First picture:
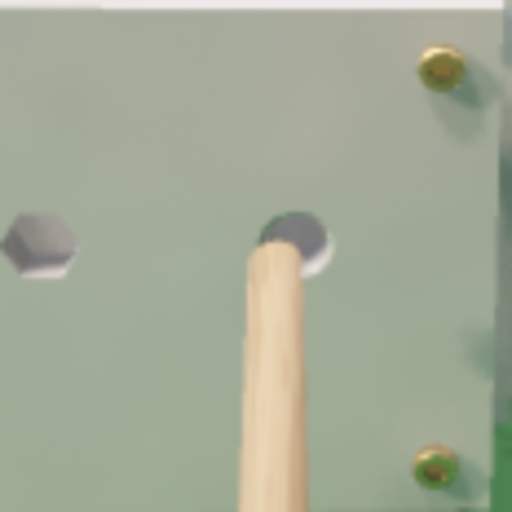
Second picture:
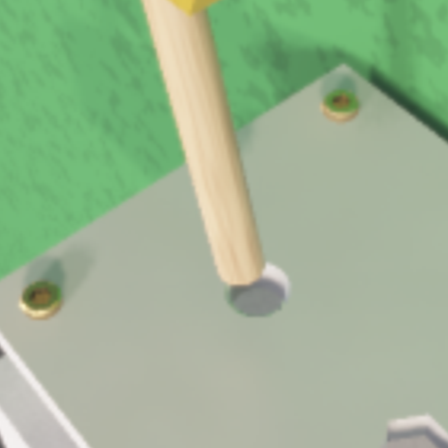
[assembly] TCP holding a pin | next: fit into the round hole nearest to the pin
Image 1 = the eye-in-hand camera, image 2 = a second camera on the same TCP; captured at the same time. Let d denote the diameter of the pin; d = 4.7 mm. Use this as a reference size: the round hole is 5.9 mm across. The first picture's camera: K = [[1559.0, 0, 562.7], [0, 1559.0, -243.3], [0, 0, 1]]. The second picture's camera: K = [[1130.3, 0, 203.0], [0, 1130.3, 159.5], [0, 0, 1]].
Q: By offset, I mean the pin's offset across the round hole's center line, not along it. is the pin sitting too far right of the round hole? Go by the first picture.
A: no
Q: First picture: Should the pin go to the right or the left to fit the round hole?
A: It should go to the right.
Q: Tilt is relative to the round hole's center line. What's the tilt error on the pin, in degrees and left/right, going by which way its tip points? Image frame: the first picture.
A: 6° left
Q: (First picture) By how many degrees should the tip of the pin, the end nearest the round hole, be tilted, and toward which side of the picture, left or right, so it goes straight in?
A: 6° to the right
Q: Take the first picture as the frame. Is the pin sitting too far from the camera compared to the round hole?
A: No
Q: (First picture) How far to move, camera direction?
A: 2.2 mm away from the camera.
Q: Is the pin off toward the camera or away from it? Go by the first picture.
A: toward
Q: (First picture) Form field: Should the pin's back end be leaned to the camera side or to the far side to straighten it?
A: The back end should be leaned 4° to the far side.
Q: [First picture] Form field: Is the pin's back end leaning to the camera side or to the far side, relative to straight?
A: The back end leans 4° to the camera side.
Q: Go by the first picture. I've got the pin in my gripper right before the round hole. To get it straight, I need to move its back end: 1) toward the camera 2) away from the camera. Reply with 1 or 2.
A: 2
